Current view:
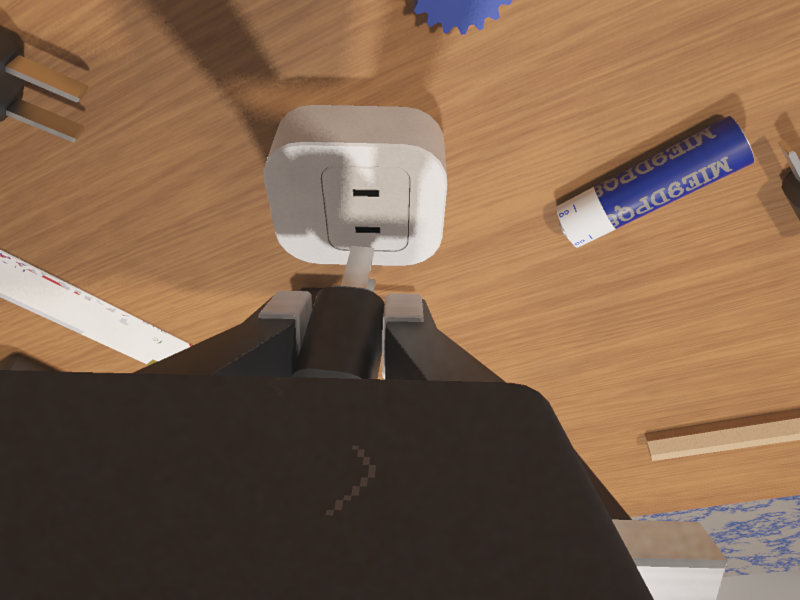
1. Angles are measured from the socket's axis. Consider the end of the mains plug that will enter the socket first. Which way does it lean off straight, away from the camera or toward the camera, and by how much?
Toward the camera, 3°
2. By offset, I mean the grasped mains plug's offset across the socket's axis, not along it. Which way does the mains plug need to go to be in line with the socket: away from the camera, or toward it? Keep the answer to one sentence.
It needs to go toward the camera.
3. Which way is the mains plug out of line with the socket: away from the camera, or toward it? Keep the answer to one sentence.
It is out of line away from the camera.
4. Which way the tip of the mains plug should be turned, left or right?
It should be turned to the left.
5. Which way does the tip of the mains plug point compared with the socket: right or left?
Right
